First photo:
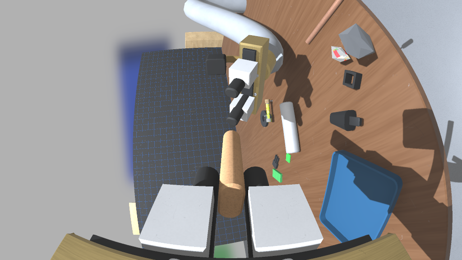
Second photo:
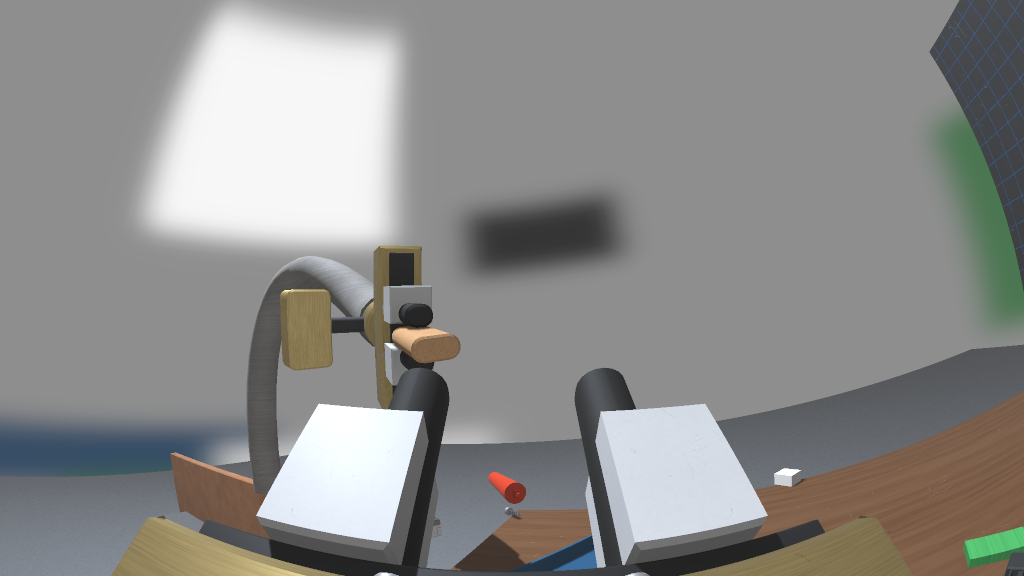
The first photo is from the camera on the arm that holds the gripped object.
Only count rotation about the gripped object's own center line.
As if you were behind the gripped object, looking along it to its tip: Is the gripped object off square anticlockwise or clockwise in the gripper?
Clockwise

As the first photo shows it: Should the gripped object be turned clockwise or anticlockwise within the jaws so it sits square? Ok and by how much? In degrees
5° anticlockwise

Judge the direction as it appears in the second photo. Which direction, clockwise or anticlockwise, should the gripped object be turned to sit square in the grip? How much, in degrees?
5° clockwise
